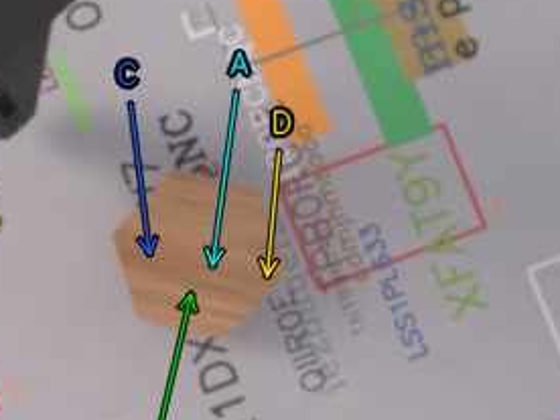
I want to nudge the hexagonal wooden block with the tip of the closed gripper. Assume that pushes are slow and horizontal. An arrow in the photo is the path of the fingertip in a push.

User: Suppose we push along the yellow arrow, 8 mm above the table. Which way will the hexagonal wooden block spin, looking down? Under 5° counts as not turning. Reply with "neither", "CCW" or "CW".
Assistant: CW
